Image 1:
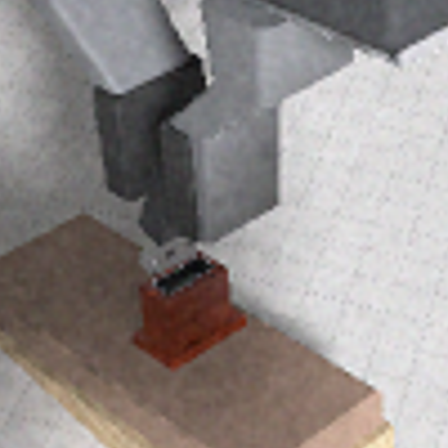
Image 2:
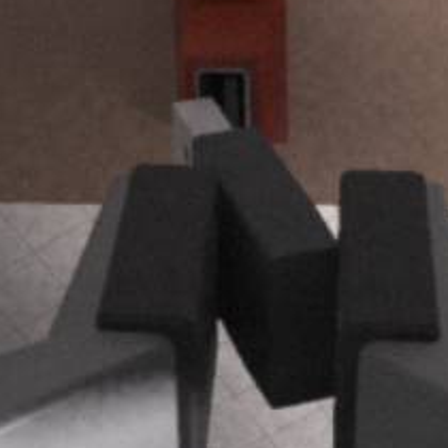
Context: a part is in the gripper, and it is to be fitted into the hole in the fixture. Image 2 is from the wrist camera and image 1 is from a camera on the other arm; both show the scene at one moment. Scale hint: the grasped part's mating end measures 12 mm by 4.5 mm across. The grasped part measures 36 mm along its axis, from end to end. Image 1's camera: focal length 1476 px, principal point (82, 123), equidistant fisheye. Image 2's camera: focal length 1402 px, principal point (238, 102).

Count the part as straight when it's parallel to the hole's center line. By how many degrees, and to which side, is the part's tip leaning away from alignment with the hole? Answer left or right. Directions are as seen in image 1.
15 degrees, left
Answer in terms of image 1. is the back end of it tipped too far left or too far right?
right
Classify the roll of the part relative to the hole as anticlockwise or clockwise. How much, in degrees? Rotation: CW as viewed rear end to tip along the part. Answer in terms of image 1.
2 degrees clockwise
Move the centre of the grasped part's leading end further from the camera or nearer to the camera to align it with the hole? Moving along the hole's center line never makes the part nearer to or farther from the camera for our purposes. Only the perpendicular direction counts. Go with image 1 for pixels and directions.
nearer
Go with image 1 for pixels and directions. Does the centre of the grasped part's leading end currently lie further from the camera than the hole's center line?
yes
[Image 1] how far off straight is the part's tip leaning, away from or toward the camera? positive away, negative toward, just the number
+16°
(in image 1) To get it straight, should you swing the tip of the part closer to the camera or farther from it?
closer
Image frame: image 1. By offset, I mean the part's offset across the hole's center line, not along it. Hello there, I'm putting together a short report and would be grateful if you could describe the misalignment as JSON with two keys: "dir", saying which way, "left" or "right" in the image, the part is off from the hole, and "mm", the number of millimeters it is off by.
{"dir": "left", "mm": 3.0}
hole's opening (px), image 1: (183, 275)
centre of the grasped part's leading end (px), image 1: (167, 258)
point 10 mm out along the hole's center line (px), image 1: (180, 235)
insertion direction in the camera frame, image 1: [0.11, 0.86, 0.51]
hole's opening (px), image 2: (223, 122)
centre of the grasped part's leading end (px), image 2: (193, 148)
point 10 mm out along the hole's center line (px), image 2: (216, 169)
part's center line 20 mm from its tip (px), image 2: (250, 240)
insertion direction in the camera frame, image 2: [0.06, -0.48, 0.88]
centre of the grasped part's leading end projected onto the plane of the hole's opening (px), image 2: (195, 133)
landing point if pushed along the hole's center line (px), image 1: (169, 272)
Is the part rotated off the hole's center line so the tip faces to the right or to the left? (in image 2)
left
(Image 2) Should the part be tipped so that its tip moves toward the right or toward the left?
Its tip should move toward the right.
